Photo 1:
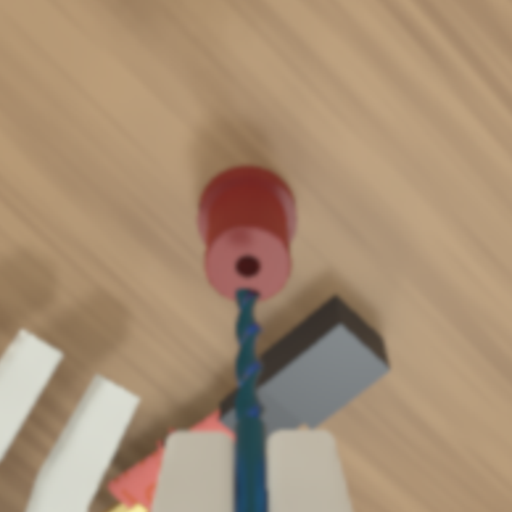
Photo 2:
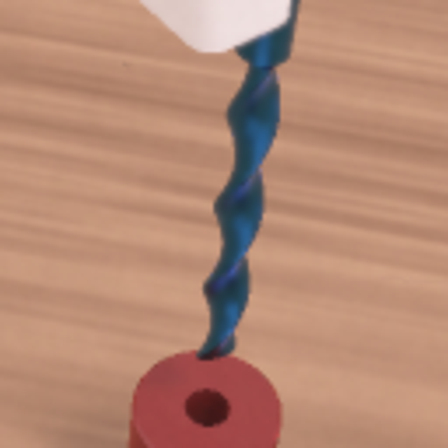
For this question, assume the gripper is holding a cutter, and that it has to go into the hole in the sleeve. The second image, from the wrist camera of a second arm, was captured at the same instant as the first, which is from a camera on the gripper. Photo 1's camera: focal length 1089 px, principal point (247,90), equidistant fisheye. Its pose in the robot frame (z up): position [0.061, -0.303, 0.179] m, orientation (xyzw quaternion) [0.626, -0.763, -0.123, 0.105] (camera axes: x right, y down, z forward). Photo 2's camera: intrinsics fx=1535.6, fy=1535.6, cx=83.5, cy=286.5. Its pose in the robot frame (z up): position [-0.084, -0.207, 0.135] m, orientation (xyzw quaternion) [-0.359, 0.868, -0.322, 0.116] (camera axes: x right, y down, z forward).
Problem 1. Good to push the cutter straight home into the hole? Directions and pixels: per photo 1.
Yes. It's lined up and straight, so slide it straight in.
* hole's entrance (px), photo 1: (247,266)
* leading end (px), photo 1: (248,292)
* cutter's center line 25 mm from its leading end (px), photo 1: (249,371)
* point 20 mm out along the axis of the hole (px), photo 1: (248,322)
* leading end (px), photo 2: (216,350)
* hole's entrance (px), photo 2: (207,407)
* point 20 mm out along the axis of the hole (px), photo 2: (226,285)
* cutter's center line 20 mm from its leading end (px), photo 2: (237,215)
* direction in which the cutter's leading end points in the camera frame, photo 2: [-0.03, 0.64, 0.77]
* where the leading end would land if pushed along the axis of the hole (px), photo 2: (207,407)
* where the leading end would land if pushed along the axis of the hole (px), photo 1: (247,266)
